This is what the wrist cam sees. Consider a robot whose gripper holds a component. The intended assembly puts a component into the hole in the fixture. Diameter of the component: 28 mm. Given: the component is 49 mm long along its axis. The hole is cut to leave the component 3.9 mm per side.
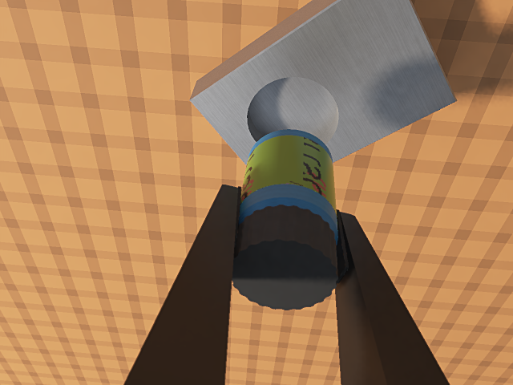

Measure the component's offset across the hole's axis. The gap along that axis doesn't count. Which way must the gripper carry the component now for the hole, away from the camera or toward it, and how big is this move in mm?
Away from the camera, 2.4 mm.
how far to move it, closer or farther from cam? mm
farther, 2.4 mm
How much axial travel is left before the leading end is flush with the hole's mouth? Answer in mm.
31.8 mm
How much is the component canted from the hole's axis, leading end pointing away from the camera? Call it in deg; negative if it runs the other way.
1
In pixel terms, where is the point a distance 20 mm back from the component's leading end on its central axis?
[287, 201]
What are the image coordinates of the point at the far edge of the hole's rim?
[292, 157]
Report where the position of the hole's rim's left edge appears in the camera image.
[247, 120]
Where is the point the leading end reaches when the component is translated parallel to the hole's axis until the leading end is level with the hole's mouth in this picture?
[290, 114]
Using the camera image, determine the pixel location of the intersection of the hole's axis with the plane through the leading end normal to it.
[292, 168]
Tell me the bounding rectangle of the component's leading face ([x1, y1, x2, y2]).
[254, 131, 326, 190]
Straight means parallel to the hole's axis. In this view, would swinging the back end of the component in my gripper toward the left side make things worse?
Yes
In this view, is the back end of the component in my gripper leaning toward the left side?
Yes
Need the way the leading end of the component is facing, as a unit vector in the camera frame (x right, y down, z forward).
[0.11, -0.64, 0.76]
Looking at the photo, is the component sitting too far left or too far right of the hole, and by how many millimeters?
Too far left, 0.9 mm
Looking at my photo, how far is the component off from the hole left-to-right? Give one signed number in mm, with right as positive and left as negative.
-0.9 mm
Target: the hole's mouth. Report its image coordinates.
[292, 119]
